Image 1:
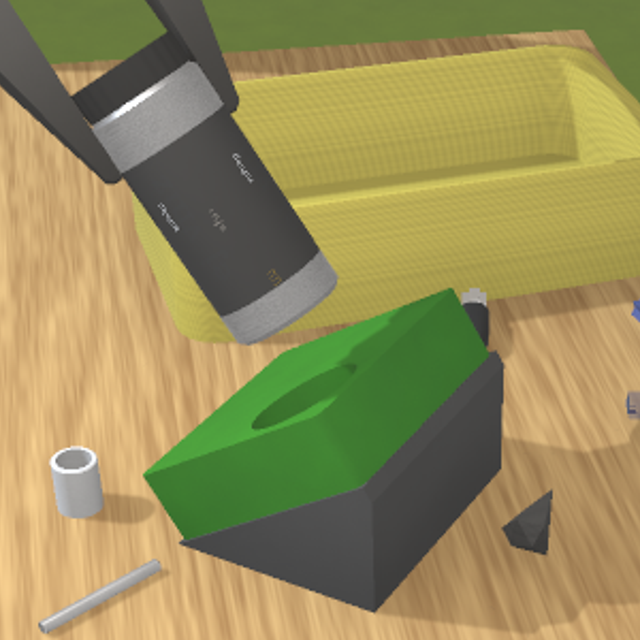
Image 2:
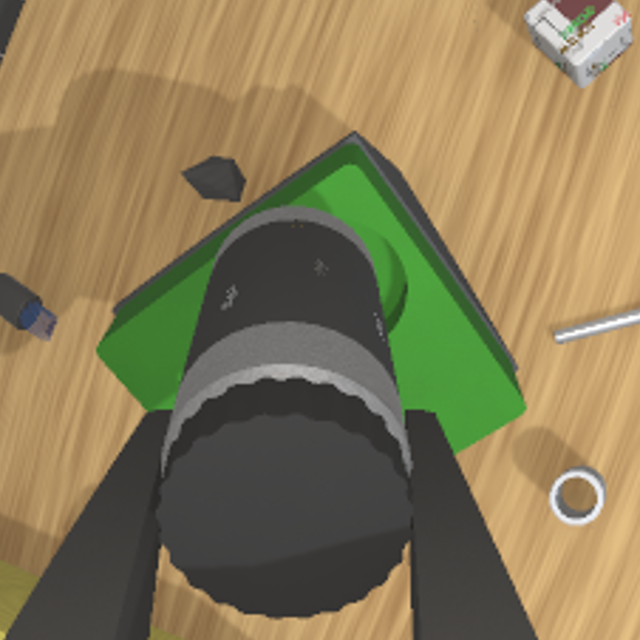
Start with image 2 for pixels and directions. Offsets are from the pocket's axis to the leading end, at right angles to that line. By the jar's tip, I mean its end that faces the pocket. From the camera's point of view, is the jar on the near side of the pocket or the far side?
The near side.
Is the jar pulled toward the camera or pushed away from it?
pulled
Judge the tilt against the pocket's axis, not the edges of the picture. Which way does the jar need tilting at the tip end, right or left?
Right
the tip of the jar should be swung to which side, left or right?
right
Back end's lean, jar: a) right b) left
a
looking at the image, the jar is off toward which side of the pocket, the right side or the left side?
the left side
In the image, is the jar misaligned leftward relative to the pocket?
Yes
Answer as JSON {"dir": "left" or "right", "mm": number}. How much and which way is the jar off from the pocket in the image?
{"dir": "left", "mm": 11.2}
